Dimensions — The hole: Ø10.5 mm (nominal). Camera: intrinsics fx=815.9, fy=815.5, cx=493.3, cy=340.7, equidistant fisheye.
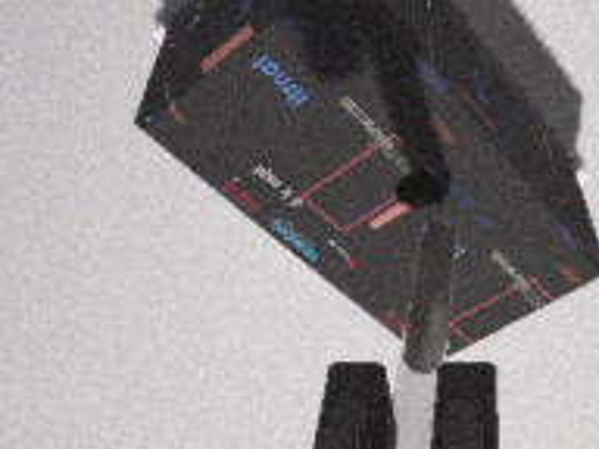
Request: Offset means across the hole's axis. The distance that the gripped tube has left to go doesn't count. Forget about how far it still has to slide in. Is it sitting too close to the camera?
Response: No

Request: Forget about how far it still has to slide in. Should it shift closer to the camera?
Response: Yes

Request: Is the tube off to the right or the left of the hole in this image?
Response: The right

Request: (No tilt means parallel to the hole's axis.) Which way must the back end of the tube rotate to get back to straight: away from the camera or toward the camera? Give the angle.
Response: Away from the camera, 12°

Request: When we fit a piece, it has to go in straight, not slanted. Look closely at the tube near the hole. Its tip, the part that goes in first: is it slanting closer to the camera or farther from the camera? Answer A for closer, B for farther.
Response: B

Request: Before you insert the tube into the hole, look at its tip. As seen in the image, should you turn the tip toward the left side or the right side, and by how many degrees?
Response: The left side, 9 degrees
